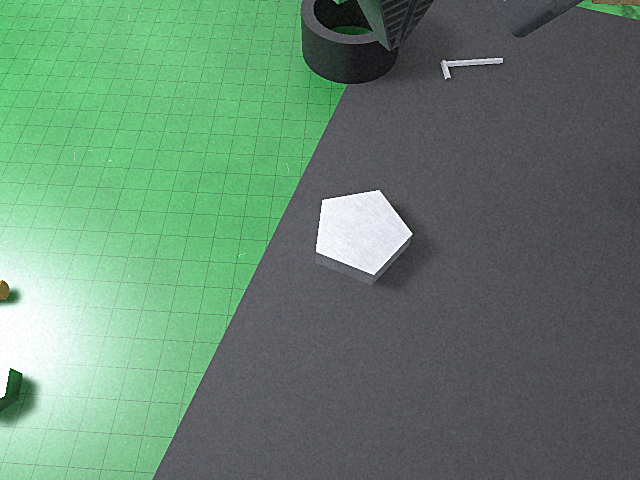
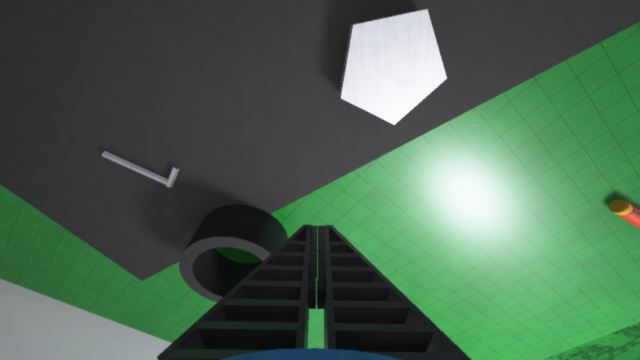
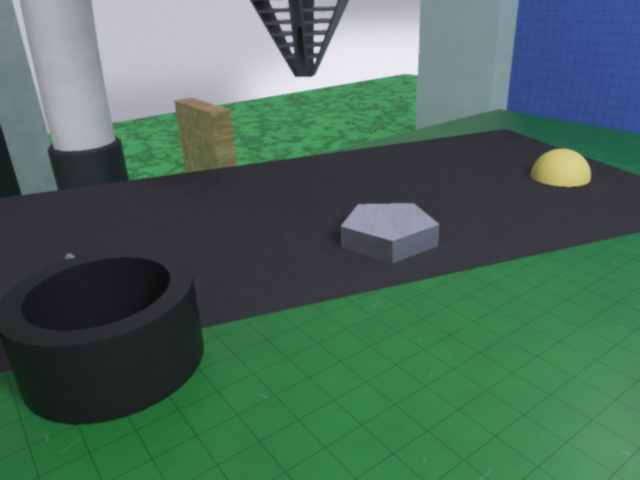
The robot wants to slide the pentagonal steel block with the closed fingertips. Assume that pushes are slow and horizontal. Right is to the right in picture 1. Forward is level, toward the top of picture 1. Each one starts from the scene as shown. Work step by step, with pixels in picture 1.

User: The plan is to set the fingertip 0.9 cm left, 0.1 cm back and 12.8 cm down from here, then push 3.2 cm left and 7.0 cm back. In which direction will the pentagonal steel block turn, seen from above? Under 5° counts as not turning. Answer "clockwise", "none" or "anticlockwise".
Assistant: Center of mass: (359, 234)
Path: (362, 167) to (326, 237)
Looking along the push, its line passes 2.3 cm right of the center of mass.
Pushing on the right turns it counterclockwise.
Answer: anticlockwise

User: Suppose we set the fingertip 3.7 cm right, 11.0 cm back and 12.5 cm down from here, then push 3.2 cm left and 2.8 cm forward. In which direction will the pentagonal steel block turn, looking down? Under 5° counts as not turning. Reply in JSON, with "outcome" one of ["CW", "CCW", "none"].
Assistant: Center of mass: (359, 234)
Path: (429, 280) to (384, 247)
Looking along the push, its line passes 0.2 cm right of the center of mass.
That leaves almost no lever to turn it.
Answer: {"outcome": "none"}

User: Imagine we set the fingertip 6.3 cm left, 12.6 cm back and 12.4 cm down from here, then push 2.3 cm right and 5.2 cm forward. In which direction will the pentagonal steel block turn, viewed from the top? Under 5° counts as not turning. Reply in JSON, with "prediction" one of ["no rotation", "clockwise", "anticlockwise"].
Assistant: Center of mass: (359, 234)
Path: (297, 299) to (328, 238)
Looking along the push, its line passes 2.1 cm left of the center of mass.
Pushing on the left turns it clockwise.
Answer: {"prediction": "clockwise"}
